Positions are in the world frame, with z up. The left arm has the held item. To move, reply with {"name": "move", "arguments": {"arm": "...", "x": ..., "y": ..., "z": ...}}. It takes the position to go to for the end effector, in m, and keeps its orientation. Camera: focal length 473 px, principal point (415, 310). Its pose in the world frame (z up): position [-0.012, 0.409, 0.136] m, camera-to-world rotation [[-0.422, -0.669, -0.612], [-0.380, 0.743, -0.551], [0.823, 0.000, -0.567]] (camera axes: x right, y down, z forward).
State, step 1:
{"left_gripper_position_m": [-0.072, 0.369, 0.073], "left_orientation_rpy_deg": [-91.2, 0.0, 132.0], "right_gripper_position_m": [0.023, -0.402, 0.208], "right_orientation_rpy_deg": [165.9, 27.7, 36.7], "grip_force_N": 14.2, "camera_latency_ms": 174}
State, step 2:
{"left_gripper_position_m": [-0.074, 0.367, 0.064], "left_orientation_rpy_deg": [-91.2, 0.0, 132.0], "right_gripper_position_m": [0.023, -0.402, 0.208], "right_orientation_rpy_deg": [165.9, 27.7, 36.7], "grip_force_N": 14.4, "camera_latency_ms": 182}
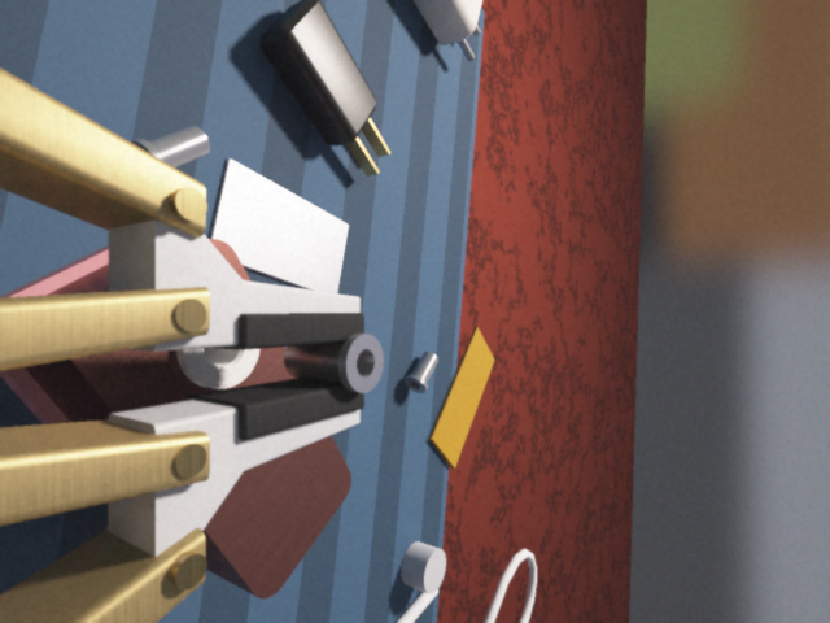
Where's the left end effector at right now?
[-0.074, 0.367, 0.064]
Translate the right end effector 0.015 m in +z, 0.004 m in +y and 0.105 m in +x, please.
{"name": "move", "arguments": {"arm": "right", "x": 0.128, "y": -0.398, "z": 0.223}}
